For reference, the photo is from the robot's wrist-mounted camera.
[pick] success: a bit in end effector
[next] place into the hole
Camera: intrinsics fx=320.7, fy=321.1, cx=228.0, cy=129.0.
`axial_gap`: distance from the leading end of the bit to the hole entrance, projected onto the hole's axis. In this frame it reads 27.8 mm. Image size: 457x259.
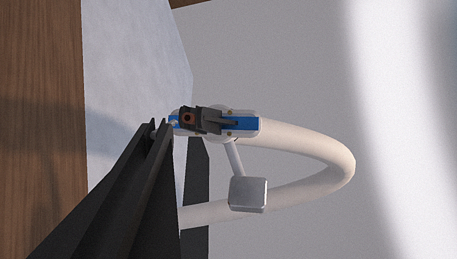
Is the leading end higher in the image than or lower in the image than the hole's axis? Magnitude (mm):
lower, 3.9 mm

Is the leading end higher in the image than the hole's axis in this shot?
no

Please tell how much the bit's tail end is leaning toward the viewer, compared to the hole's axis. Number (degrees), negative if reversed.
9

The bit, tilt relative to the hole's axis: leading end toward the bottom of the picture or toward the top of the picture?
up

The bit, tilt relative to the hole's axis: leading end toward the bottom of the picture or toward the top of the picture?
up

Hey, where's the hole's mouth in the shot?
[187, 117]

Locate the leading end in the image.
[175, 121]

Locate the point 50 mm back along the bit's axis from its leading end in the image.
[157, 133]

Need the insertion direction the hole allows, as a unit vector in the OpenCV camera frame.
[0.13, 0.02, 0.99]

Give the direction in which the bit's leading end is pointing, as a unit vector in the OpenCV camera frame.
[0.00, -0.13, 0.99]

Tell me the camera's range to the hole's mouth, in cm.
23.1 cm

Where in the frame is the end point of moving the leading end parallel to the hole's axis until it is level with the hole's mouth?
[186, 123]

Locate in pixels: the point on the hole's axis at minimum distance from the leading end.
[175, 115]

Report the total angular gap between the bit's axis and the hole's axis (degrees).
12 degrees
